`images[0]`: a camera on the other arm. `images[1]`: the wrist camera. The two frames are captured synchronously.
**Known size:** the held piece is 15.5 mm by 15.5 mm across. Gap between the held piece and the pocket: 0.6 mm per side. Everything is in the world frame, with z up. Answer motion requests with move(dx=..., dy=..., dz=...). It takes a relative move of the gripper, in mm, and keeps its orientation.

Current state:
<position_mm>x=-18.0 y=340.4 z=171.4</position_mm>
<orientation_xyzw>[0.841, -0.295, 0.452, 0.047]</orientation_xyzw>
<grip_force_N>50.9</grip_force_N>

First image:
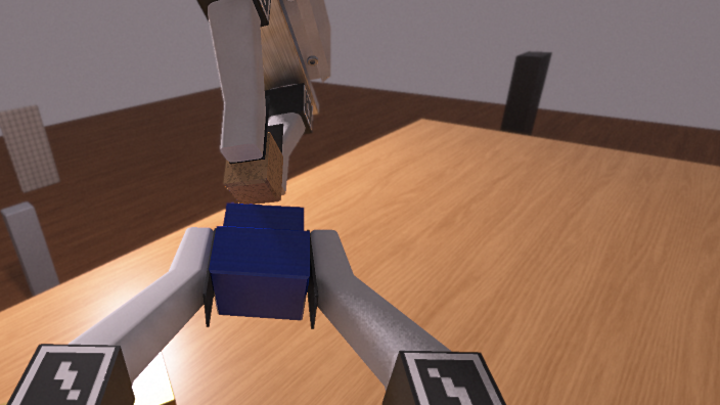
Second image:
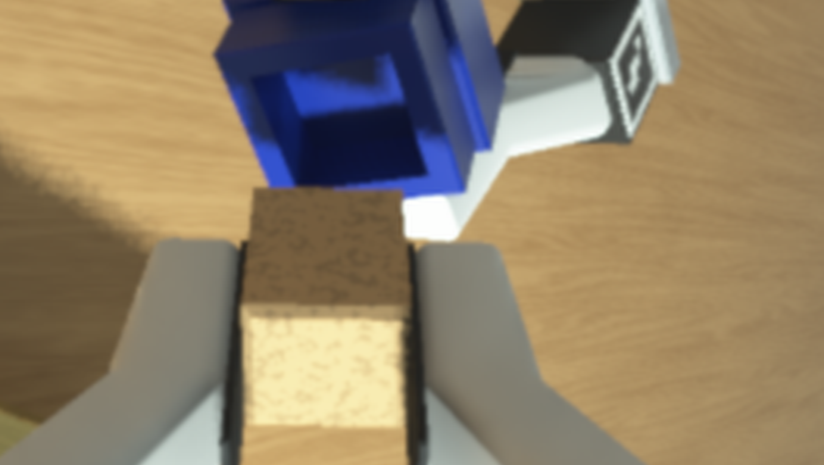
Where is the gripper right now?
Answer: x=-18.0 y=340.4 z=171.4
